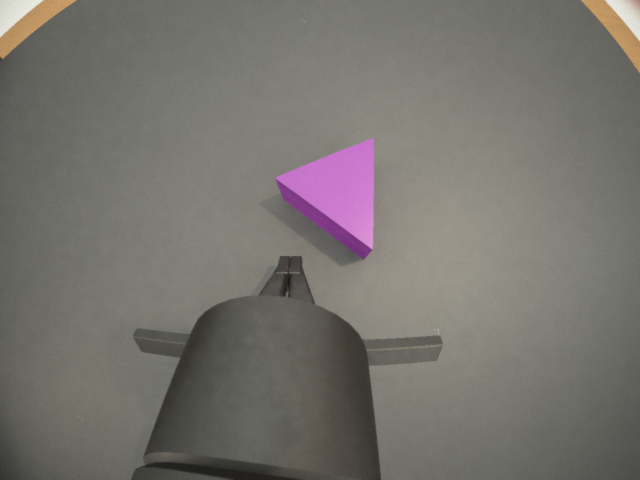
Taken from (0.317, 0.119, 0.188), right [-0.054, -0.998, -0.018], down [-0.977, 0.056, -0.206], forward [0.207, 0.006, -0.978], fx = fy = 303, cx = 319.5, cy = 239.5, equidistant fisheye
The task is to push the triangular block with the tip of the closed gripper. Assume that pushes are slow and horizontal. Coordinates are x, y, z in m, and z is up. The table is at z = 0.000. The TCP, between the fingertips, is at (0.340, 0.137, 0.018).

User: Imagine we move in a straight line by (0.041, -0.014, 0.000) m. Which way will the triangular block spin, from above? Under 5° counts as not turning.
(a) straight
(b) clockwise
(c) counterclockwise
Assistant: b

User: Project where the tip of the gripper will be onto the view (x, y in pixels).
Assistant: (312, 196)

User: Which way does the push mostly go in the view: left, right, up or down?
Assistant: up

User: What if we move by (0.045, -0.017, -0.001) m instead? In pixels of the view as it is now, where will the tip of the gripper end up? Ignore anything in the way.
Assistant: (316, 190)

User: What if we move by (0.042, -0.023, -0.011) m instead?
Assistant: (326, 199)

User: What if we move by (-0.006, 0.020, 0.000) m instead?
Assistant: (257, 276)

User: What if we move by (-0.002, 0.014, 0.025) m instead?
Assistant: (258, 265)

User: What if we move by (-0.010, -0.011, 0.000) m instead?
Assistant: (311, 282)
